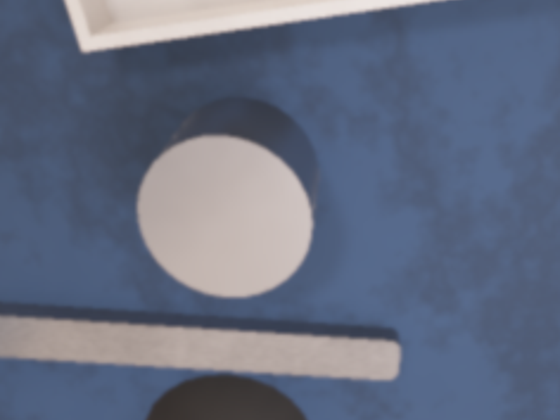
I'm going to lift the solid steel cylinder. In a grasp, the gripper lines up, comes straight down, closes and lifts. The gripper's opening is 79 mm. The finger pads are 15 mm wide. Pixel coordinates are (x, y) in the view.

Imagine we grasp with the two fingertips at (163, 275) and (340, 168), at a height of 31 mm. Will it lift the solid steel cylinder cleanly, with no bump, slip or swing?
Yes.
